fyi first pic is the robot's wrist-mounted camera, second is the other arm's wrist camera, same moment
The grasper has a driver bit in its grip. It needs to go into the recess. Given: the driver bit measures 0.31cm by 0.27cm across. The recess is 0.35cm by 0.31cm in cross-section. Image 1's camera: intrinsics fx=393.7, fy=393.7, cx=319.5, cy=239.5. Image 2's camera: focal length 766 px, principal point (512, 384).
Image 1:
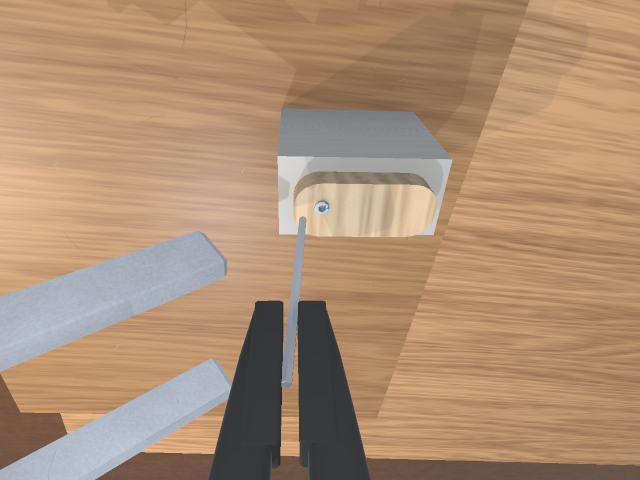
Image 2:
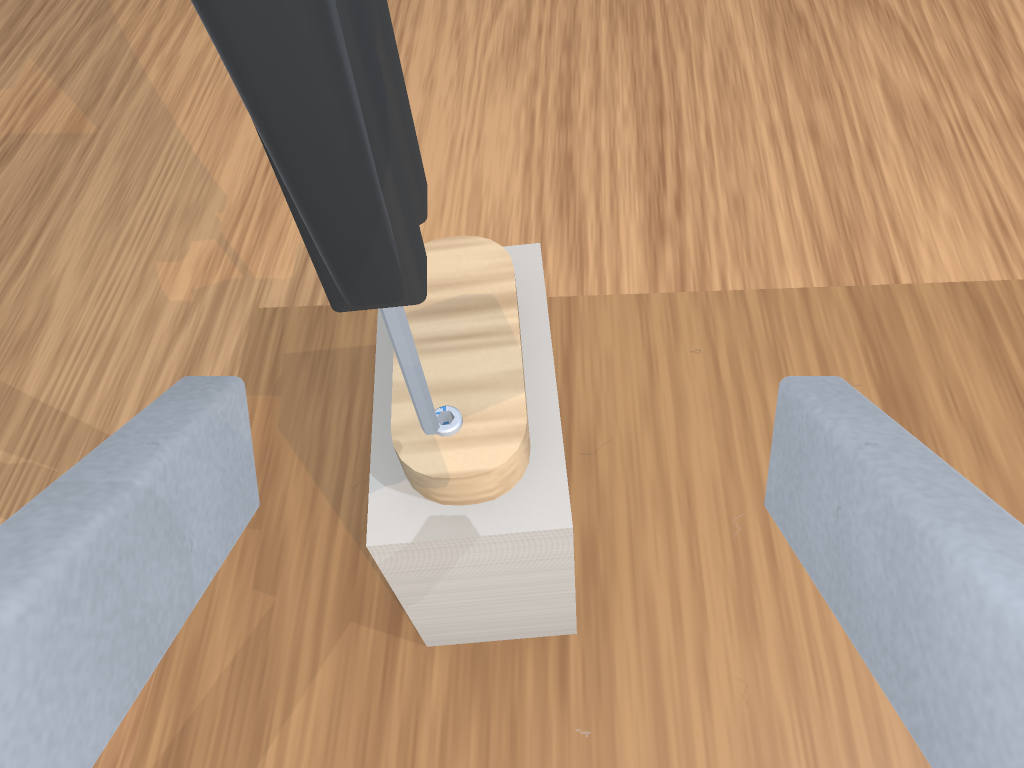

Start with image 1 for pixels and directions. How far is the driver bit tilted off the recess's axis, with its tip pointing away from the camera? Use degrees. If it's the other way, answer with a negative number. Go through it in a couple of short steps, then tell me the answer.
Tip at (302, 219)
50 mm back along its center line: (293, 313)
If it were straight, that would be at (306, 311)
The difference has a component of 1.3 px further from the camera
At about 2.51 px/mm, that's 1.3 / 2.51 = 0.5 mm
Its back end leans asin(0.5 / 50) = 1° that way, so its tip points nearer to the camera
Answer: -1
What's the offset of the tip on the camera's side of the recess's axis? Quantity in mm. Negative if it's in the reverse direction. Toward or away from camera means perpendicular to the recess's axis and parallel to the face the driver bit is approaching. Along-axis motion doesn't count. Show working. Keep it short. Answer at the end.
Image 1: tip at (302, 219), recess at (322, 208)
Image 2: tip at (430, 427), recess at (445, 417)
Let g be the gap along the axis, d the offset away from image 1's camera, and s the offset to the right in image 1
s ≈ -8.0 mm
In image 1 it looks 3.1 mm out along the axis: 0.51 g + 0.86 d + 0.04 s = 3.1
In image 2 it looks -1.0 mm out along the axis: 0.55 g - 0.1 d + 0.83 s = -1.0
Solving: g = 9.9 mm, d = -1.9 mm
Answer: 1.9
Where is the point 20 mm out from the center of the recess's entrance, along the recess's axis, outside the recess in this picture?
(325, 235)
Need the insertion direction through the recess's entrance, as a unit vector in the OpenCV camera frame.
[-0.06, -0.57, 0.82]
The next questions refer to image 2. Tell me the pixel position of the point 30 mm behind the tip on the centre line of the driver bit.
(398, 328)
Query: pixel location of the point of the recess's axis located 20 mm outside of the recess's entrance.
(427, 353)
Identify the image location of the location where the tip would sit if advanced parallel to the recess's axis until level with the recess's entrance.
(440, 456)
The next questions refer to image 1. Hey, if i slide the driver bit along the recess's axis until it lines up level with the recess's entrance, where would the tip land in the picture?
(302, 206)
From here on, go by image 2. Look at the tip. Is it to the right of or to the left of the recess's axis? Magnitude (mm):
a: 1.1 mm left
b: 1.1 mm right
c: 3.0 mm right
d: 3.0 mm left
d
